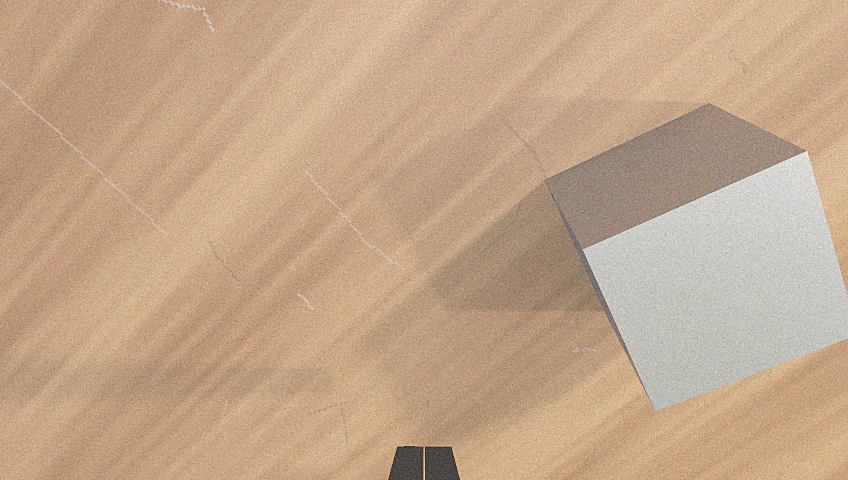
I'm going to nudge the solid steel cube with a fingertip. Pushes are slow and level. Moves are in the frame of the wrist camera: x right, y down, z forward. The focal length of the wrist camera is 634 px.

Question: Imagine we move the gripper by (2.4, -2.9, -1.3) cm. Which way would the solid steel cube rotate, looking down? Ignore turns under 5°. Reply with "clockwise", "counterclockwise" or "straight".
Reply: clockwise
